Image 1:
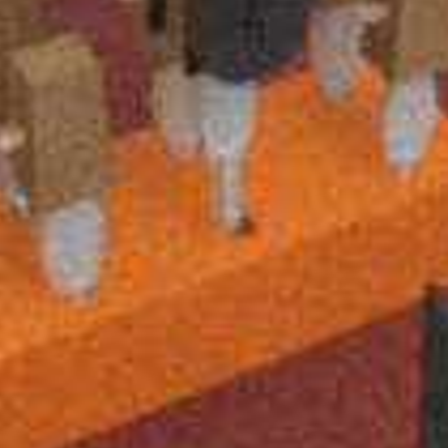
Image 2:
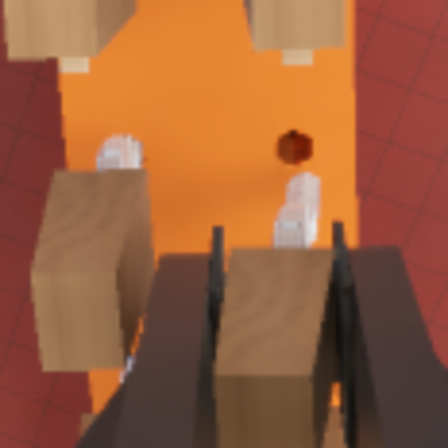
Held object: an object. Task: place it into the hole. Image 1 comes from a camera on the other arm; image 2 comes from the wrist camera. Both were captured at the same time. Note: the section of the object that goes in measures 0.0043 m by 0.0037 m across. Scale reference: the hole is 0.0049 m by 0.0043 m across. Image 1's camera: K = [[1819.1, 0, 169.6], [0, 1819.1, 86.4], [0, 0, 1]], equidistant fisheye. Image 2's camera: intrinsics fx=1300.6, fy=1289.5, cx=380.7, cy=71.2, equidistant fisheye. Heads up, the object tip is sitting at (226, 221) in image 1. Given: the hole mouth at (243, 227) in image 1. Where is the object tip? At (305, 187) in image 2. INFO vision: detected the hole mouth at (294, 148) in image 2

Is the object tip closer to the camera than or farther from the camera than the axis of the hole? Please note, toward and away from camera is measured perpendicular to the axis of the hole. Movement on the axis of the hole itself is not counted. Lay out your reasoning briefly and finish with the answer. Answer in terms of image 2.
Image 2: leading end at (305, 187), hole at (294, 148)
Image 1: leading end at (226, 221), hole at (243, 227)
Let g be the gap along the axis, d the offset away from image 2's camera, and s the offset to the right in image 2
s ≈ 0.9 mm
In image 2 it looks 4.8 mm out along the axis: 0.32 g + 0.95 d - 0.01 s = 4.8
In image 1 it looks 0.9 mm out along the axis: 0.71 g - 0.38 d - 0.6 s = 0.9
Solving: g = 4.0 mm, d = 3.7 mm
So: farther

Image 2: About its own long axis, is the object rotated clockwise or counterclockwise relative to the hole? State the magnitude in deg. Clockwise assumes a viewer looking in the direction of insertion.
Can't tell exactly from this view: probably between 5° clockwise and 23° counterclockwise. I'd look again from closer, or from another side.

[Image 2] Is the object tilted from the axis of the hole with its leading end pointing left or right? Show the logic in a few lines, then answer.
Leading end at (305, 187)
50 mm back along its center line: (273, 380)
If it were straight, that would be at (326, 390)
The difference has a component of 51.7 px left
At about 11.74 px/mm, that's 51.7 / 11.74 = 4.4 mm
Its tail end leans asin(4.4 / 50) = 5° that way, so its leading end points right
So: right
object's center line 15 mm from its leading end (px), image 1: (224, 144)
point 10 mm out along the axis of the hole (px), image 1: (243, 181)
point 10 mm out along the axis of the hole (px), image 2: (296, 176)
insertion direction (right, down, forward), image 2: [-0.09, -0.27, 0.96]
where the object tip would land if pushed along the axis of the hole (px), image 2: (304, 175)
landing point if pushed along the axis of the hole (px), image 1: (226, 239)
